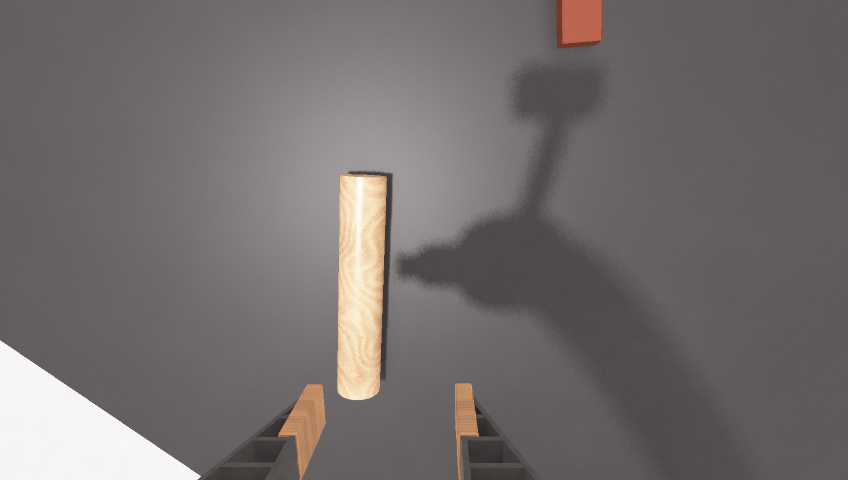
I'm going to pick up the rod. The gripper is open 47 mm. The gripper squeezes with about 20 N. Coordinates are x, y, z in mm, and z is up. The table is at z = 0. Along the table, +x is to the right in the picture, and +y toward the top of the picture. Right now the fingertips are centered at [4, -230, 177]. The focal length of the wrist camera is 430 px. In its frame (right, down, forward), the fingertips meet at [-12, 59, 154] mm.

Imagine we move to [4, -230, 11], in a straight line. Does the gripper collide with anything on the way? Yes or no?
Yes

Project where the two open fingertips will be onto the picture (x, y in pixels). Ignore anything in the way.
[383, 276] and [447, 275]

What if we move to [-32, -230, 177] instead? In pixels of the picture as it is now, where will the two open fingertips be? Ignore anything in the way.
[226, 402] and [354, 401]

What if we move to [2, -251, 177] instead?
[319, 455] and [446, 455]

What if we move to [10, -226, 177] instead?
[338, 392] and [470, 392]

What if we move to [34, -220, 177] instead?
[407, 379] and [541, 378]

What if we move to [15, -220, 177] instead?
[351, 379] and [484, 378]

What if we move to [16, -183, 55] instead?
[391, 222] and [468, 220]
